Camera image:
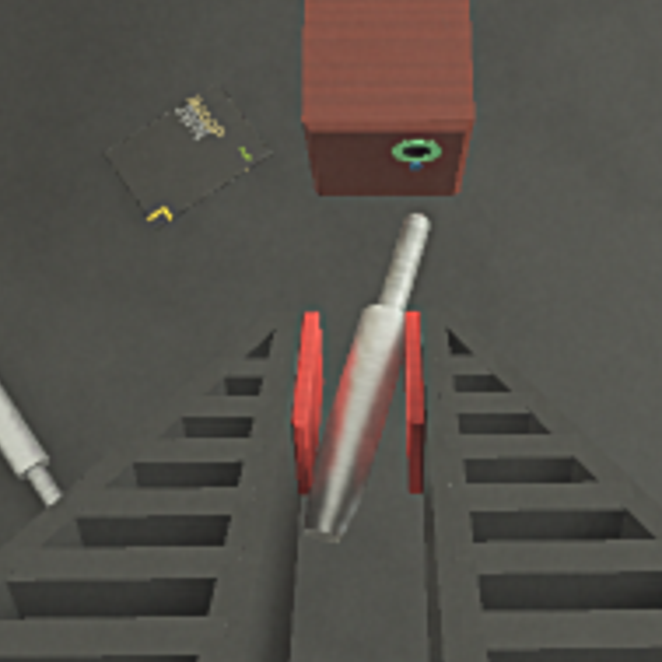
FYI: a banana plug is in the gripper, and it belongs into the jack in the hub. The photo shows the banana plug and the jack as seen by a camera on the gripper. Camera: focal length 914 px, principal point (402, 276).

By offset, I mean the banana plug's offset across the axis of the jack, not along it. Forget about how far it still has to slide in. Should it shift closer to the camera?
Yes
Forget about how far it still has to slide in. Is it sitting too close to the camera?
No
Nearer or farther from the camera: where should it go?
nearer
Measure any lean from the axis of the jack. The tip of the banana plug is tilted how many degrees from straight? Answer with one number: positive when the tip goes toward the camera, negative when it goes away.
-15°
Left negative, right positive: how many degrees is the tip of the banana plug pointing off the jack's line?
15°
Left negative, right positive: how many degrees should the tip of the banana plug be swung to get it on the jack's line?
-15°
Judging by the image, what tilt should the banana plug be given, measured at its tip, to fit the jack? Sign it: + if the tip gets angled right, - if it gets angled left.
-15°
